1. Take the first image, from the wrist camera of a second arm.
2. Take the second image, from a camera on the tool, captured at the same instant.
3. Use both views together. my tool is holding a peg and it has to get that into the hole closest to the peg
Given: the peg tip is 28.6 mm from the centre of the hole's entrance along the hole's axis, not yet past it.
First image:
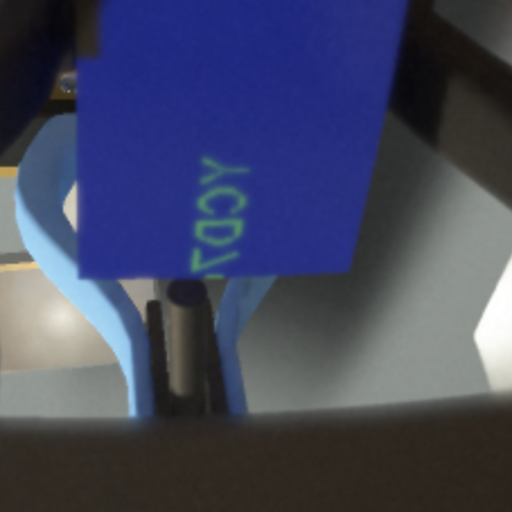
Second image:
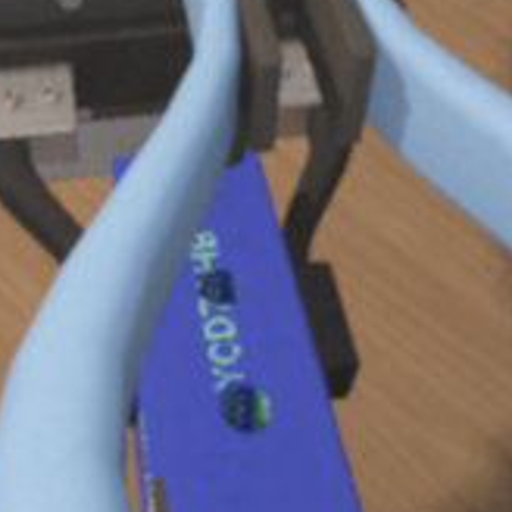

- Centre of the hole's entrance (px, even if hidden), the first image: [201, 112]
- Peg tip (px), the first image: [186, 291]
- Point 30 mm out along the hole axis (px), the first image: [184, 290]
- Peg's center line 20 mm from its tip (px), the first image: [187, 373]
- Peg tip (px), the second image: [225, 150]
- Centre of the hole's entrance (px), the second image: [220, 285]
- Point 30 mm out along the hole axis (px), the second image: [227, 152]
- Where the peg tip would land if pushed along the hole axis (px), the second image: [219, 276]
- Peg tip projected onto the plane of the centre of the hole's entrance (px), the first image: [202, 120]

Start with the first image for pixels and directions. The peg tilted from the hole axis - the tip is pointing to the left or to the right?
Left

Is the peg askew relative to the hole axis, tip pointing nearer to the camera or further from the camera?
Nearer

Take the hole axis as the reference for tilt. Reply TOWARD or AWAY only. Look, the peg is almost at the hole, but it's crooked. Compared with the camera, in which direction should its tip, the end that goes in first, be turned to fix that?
AWAY

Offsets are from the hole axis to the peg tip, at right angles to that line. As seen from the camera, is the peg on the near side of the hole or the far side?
near

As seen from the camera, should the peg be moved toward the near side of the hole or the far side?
far
